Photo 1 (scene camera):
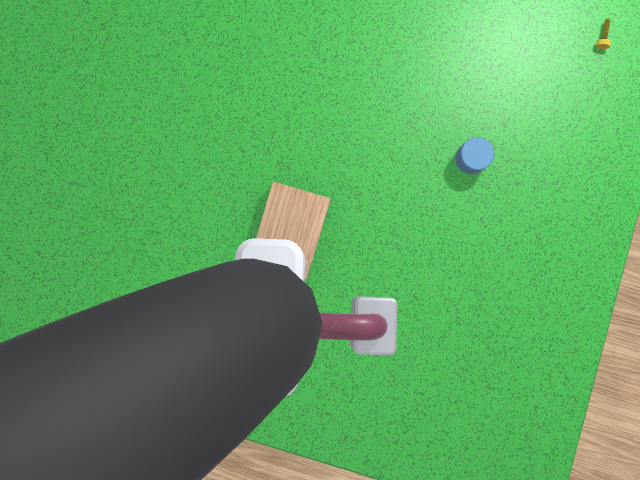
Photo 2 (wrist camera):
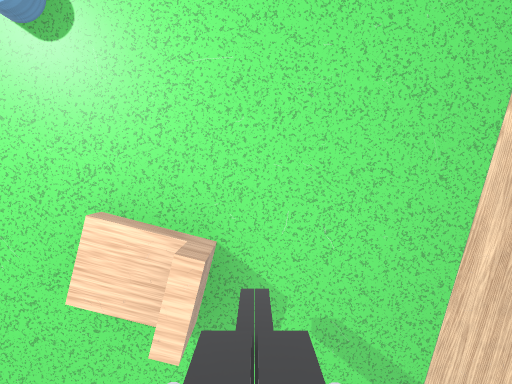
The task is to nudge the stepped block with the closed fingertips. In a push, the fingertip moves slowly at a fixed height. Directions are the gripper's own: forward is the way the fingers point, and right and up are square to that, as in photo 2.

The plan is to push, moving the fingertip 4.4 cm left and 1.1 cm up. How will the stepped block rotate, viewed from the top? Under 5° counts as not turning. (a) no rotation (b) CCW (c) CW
b
